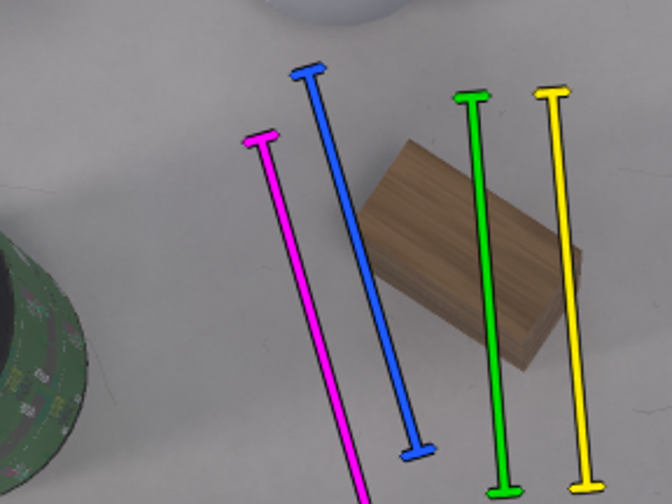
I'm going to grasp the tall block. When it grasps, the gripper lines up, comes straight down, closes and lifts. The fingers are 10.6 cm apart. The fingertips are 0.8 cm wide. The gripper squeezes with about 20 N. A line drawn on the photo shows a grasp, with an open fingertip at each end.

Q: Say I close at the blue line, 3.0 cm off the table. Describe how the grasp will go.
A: It slips out as the fingers close.
